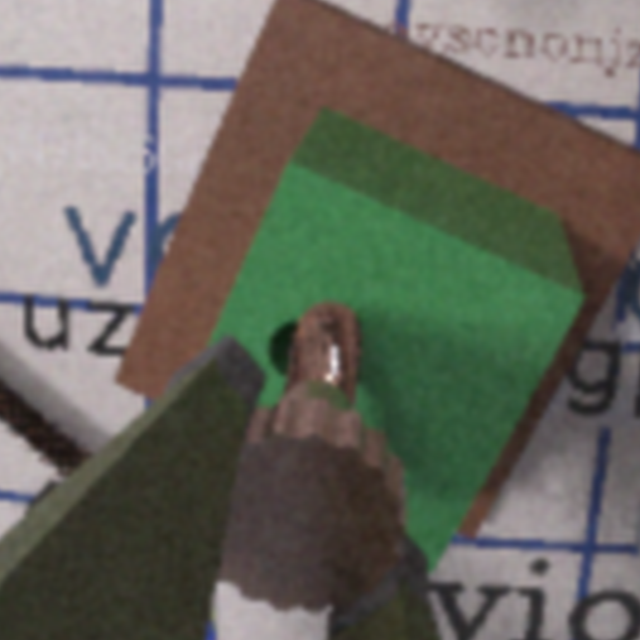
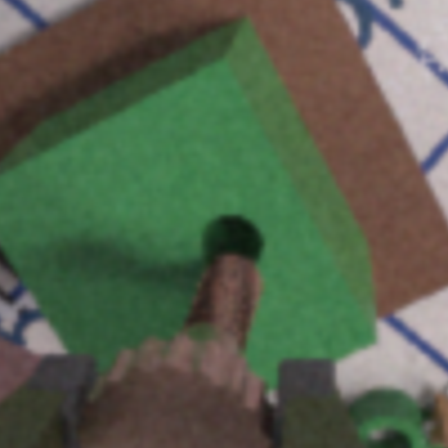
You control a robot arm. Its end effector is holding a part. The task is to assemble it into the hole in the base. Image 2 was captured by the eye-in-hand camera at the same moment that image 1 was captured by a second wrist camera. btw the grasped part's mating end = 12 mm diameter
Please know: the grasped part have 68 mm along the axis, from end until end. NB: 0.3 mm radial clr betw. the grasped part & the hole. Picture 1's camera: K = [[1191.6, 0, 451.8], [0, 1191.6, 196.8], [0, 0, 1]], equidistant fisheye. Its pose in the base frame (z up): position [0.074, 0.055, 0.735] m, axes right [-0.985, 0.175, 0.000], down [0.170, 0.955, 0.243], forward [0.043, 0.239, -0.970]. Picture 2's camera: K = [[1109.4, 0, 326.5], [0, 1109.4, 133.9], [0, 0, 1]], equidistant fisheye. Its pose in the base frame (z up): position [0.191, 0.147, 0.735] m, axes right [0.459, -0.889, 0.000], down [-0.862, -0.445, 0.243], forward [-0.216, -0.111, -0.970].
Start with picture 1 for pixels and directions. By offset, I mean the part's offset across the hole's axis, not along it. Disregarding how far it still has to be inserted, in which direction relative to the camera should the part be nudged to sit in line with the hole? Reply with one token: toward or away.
away

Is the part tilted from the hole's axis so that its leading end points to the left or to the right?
Left

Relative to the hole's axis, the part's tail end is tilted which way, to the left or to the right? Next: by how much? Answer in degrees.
2.3° right

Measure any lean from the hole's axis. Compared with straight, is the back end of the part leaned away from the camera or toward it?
Away from the camera

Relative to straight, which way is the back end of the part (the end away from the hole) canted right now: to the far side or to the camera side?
Far side

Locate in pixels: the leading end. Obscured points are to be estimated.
(330, 329)

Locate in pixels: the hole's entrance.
(300, 351)

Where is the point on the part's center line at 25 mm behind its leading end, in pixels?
(320, 388)

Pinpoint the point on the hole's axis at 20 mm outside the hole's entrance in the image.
(286, 394)

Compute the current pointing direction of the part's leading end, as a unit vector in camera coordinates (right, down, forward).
[-0.03, -0.28, 0.96]

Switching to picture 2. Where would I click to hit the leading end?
(233, 281)

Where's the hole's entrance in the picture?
(231, 244)

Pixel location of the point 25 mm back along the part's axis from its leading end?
(215, 332)

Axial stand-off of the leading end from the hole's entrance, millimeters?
1.1 mm

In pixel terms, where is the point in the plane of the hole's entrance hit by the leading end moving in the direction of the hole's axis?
(233, 279)

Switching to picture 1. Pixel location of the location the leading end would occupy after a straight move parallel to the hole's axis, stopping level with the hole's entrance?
(331, 327)

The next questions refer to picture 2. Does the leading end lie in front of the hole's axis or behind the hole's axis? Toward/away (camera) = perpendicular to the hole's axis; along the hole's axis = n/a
Behind

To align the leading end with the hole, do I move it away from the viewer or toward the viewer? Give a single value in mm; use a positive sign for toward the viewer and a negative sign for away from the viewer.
7.3
